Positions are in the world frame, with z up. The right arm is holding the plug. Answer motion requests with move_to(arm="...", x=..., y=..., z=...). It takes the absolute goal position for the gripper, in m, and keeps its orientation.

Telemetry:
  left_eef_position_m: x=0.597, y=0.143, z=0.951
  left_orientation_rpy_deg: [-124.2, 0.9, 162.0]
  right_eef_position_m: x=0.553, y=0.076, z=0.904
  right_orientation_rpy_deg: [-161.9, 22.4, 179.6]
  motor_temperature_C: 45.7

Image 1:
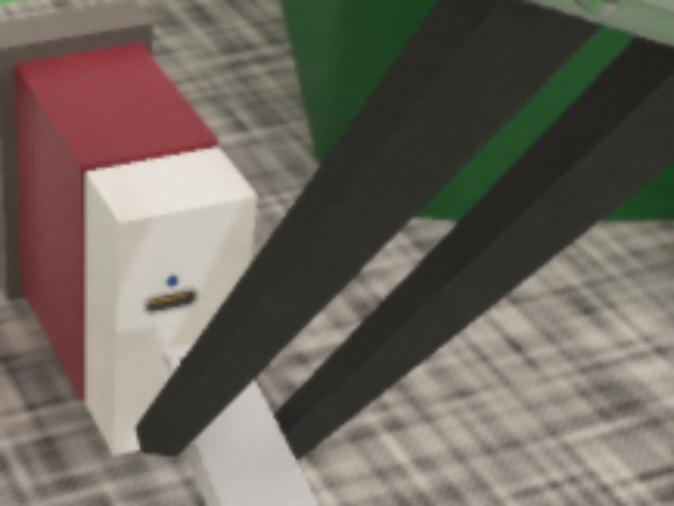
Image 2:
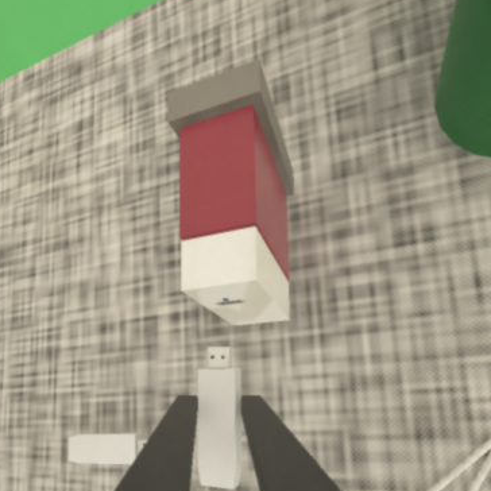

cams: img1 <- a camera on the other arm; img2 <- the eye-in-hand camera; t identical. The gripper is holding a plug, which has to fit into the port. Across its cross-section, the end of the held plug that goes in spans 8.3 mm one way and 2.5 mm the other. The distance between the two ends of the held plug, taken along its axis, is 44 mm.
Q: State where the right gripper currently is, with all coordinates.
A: x=0.553, y=0.076, z=0.904
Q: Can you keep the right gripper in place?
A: move_to(arm="right", x=0.553, y=0.076, z=0.904)
